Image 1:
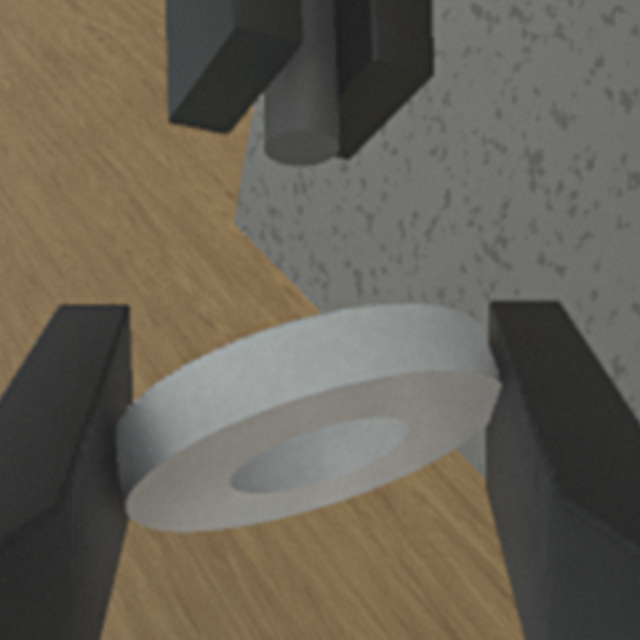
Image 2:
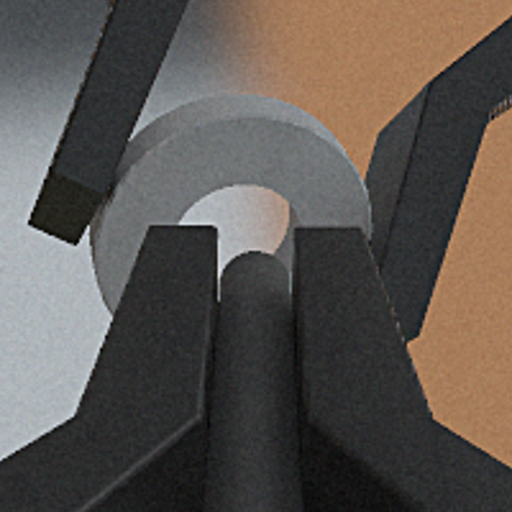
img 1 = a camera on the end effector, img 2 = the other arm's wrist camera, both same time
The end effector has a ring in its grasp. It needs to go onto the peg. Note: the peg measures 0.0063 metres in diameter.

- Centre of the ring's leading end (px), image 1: [301, 390]
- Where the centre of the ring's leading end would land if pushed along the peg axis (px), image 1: [299, 176]
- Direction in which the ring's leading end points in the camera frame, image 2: [0.23, 0.29, -0.93]
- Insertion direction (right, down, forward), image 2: [-0.01, 0.18, -0.98]
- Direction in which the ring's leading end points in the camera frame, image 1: [-0.28, -0.78, 0.56]
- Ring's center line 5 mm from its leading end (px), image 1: [319, 453]
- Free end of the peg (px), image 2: [255, 284]
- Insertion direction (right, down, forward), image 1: [-0.02, -0.82, 0.57]
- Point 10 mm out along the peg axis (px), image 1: [302, 261]
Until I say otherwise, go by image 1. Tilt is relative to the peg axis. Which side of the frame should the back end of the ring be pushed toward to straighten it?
Left
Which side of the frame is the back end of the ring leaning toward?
Right
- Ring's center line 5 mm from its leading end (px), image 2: [227, 221]
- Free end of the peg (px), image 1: [301, 148]
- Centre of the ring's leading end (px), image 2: [237, 245]
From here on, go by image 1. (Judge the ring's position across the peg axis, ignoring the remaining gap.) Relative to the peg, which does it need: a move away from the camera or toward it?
toward
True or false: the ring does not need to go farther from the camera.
True
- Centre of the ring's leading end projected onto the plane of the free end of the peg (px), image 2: [233, 333]
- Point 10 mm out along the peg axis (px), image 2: [255, 237]
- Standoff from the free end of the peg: 18.4 mm
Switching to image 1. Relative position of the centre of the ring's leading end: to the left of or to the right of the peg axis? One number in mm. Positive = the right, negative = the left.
-0.2
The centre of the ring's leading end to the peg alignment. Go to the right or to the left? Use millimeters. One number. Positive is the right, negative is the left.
0.2
